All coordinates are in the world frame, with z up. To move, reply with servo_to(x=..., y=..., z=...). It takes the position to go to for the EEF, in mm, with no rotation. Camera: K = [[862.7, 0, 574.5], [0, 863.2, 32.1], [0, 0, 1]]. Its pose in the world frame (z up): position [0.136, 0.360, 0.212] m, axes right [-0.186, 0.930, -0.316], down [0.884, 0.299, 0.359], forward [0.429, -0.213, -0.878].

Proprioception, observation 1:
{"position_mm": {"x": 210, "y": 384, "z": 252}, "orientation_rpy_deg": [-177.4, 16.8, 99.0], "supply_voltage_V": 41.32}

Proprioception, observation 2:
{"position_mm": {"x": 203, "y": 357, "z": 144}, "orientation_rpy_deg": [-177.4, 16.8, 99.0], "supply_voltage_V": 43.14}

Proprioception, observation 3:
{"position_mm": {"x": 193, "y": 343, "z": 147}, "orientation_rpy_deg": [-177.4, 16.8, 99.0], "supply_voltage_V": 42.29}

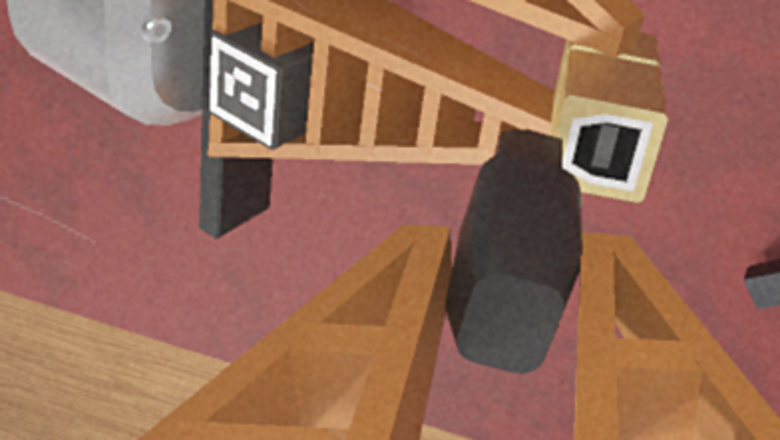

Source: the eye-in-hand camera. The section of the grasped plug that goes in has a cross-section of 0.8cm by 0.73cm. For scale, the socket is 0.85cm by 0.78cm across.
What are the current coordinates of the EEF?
{"x": 193, "y": 343, "z": 147}
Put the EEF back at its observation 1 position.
servo_to(x=210, y=384, z=252)
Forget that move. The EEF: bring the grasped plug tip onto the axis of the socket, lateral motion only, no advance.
servo_to(x=194, y=353, z=144)
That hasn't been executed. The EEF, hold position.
servo_to(x=193, y=343, z=147)
